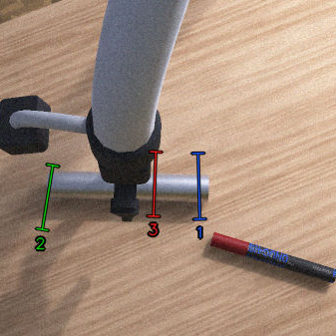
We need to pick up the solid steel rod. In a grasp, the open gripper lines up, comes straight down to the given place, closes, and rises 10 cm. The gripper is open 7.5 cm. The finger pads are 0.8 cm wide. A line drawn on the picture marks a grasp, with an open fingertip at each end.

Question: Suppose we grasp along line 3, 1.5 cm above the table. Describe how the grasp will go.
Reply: It swings in the fingers, since they grip too far from its center of mass.
